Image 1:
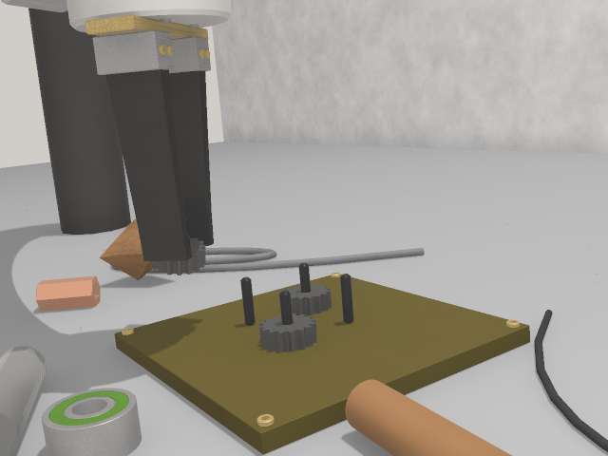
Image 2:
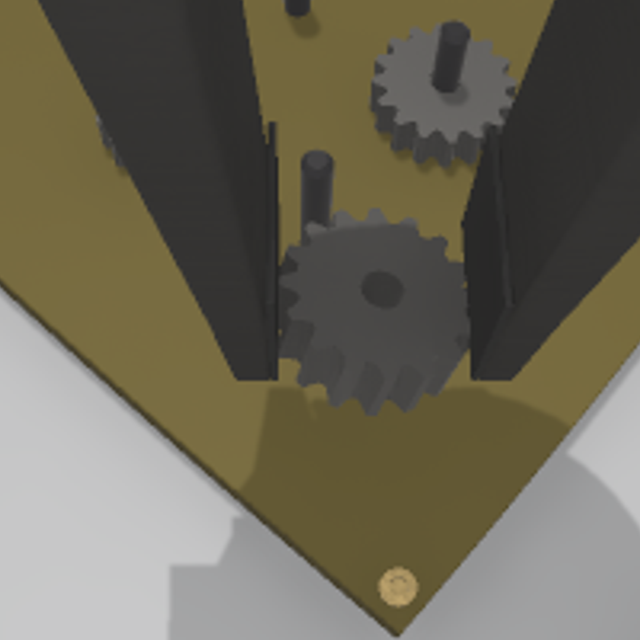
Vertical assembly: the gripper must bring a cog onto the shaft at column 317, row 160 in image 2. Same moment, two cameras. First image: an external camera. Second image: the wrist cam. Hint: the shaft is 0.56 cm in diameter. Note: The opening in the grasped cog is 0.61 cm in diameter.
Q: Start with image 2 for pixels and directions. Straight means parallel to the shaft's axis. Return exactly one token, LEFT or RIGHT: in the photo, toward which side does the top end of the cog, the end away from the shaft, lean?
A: RIGHT
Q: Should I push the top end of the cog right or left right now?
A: Left
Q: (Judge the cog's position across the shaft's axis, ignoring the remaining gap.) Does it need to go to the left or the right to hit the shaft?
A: left
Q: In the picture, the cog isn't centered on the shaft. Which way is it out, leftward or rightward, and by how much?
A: Rightward, 9.1 mm
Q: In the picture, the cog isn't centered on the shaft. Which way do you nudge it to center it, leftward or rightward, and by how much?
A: Leftward, 9.1 mm
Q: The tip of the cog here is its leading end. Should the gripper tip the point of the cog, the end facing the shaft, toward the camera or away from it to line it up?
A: Away from it
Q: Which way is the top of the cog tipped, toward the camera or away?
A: away
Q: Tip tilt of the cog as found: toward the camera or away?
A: As found, the tip is tilted 12° toward the camera.
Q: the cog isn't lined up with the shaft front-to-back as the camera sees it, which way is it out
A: forward, toward the camera
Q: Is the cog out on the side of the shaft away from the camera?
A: No
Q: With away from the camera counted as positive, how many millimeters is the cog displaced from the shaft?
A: -33.2 mm
